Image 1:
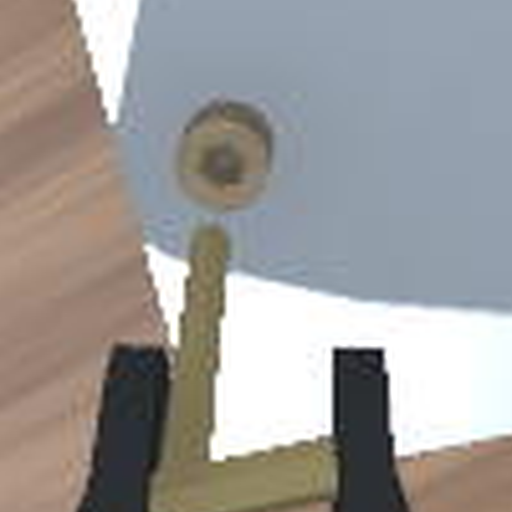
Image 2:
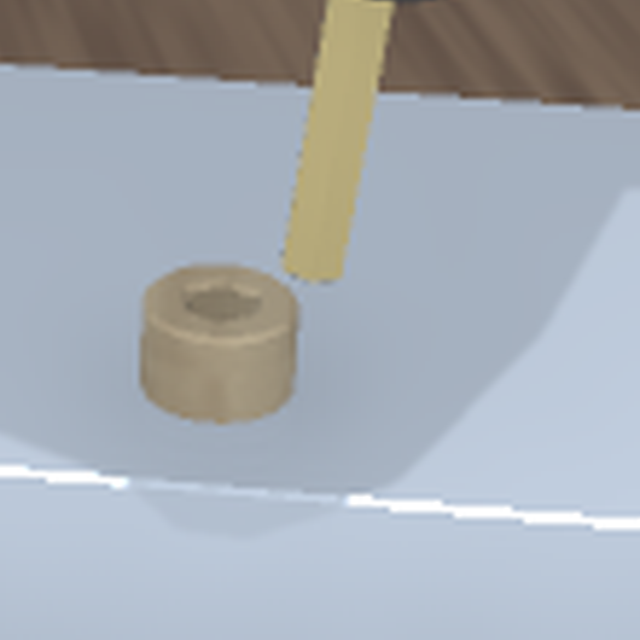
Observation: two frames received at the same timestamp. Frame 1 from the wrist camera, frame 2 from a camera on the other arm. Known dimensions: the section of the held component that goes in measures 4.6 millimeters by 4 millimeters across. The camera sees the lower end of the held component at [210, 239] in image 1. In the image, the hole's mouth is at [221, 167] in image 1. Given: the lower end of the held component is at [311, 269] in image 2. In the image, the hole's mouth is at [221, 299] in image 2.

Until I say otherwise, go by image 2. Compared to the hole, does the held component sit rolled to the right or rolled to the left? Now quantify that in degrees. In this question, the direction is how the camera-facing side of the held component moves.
Hard to tell from this view: somewhere between 5 degrees left and 25 degrees right. A closer look or another angle would help.
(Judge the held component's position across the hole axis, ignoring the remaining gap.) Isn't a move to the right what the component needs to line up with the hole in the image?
No
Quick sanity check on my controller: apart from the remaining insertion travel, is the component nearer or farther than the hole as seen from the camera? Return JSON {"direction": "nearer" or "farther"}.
{"direction": "nearer"}
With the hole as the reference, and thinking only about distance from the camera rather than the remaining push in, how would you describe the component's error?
Closer to the camera than the target
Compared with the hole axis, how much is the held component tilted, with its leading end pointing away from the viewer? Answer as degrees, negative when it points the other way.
-2
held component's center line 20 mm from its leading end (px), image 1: [196, 362]
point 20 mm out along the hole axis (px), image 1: [197, 257]
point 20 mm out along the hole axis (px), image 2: [234, 27]
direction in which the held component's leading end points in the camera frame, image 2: [-0.13, 0.88, 0.45]
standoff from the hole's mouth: 4.2 mm
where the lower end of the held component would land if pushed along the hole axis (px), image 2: [307, 323]
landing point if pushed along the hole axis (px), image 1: [215, 221]
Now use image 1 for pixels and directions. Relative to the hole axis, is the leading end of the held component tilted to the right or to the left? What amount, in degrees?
4 degrees left
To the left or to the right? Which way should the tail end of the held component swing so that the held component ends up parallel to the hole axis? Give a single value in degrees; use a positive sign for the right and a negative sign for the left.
-4
